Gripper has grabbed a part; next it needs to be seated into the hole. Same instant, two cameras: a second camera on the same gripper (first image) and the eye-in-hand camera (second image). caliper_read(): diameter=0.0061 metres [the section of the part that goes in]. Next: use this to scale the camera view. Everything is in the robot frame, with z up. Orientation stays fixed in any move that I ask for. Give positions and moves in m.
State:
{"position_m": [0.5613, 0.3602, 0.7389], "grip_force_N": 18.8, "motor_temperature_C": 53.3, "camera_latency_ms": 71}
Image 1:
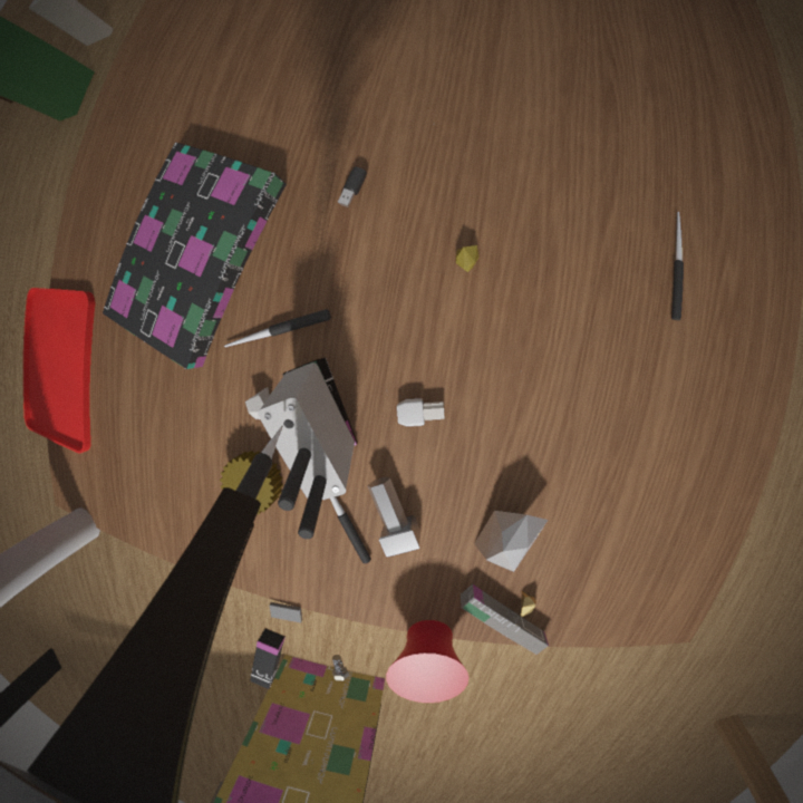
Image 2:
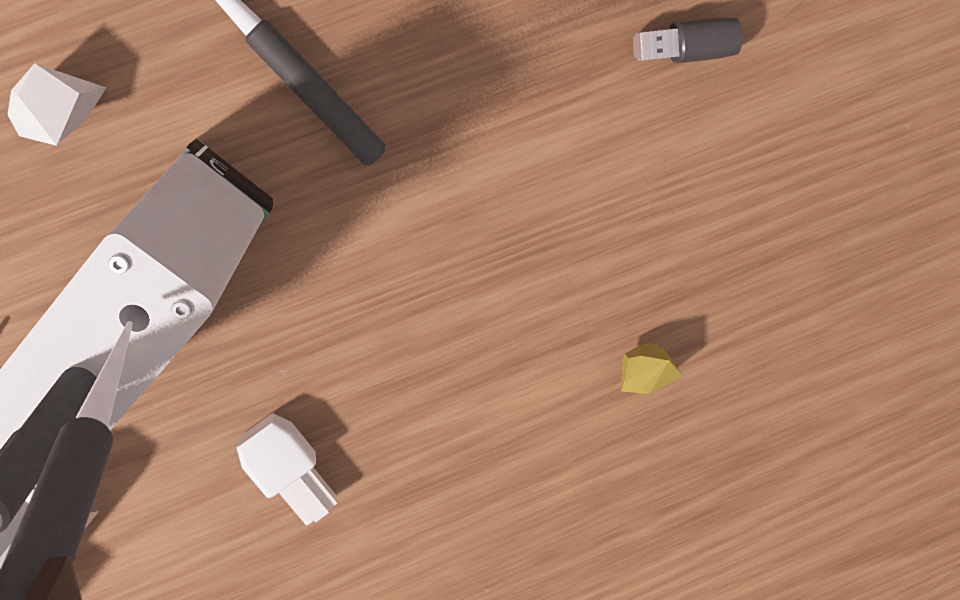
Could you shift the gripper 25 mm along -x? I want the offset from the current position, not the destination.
[-0.0250, 0.0000, 0.0000]

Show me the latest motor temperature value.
53.3 C
